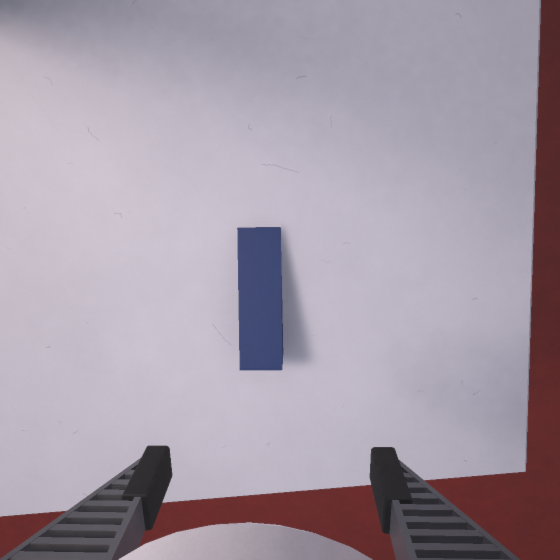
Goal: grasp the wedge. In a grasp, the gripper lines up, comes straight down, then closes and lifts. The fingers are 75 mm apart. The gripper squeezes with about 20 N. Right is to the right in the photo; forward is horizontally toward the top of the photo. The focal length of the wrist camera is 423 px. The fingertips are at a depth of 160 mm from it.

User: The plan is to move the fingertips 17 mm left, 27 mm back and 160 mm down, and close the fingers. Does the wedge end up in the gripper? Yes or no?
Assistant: Yes

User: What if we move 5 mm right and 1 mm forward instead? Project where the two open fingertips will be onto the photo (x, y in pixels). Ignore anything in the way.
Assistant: (184, 458) and (383, 460)

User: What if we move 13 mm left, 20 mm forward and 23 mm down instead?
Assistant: (153, 381) and (332, 381)
